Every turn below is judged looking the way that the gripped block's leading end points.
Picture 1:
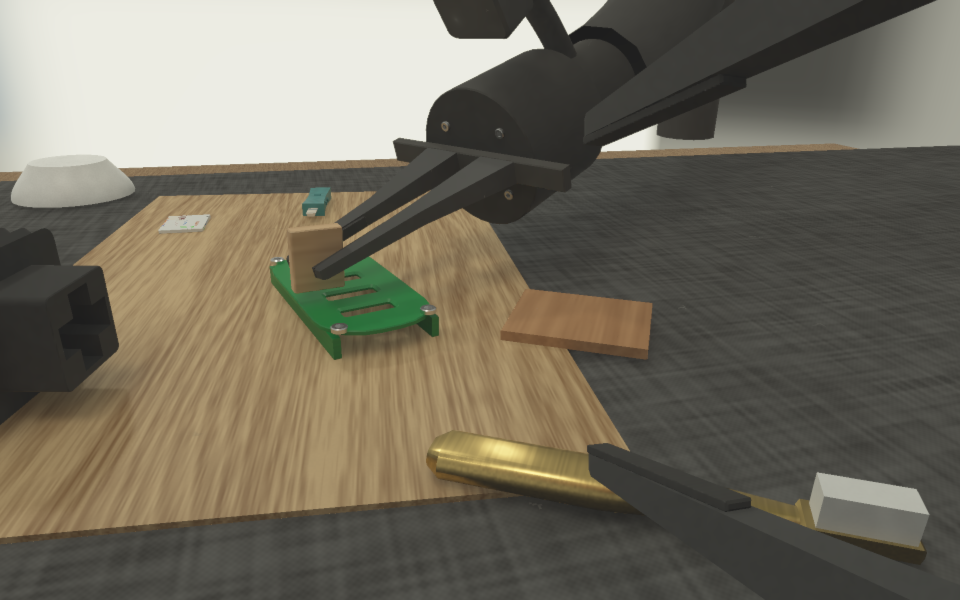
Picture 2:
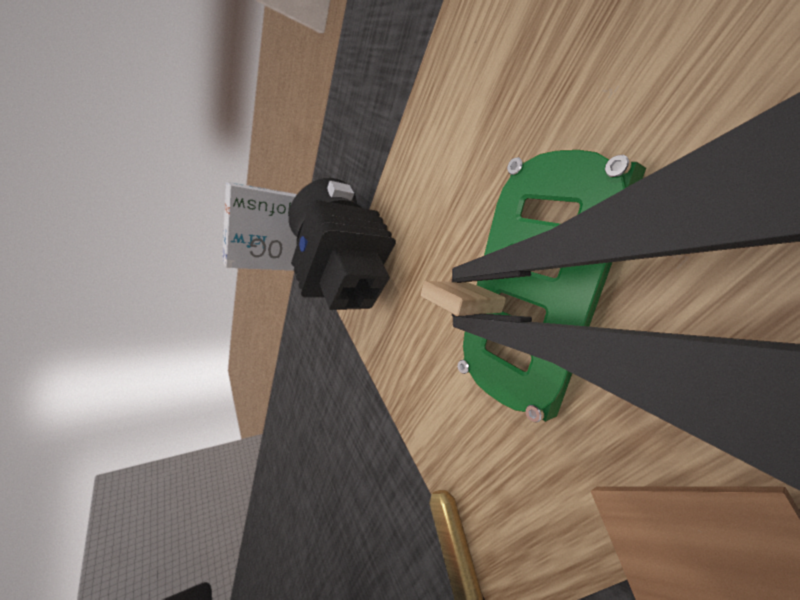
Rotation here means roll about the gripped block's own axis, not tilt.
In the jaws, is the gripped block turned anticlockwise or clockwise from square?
clockwise
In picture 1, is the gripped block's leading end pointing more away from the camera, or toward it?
away
